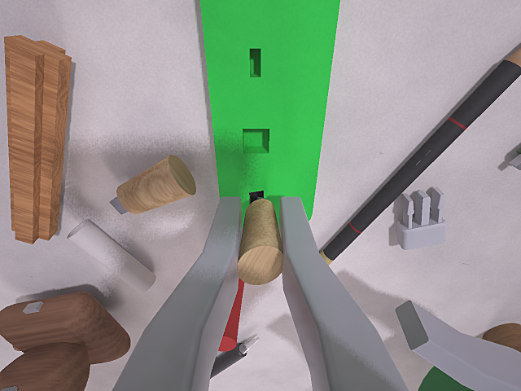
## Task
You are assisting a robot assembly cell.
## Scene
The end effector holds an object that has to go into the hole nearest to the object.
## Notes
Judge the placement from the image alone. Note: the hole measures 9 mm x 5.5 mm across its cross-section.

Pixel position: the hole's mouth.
(256,199)
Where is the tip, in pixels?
(259,203)
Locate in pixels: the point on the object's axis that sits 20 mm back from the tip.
(260,233)
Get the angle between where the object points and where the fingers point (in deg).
1
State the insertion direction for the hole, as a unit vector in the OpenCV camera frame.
[0.00, -0.55, 0.83]
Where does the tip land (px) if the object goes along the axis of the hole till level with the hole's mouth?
(259,201)
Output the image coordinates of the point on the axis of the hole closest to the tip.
(256,201)
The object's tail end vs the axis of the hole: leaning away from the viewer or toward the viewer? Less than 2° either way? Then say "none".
none
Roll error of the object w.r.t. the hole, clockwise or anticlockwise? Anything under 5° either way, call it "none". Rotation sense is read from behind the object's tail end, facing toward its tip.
Clockwise
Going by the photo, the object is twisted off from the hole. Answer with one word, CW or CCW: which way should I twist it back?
CCW
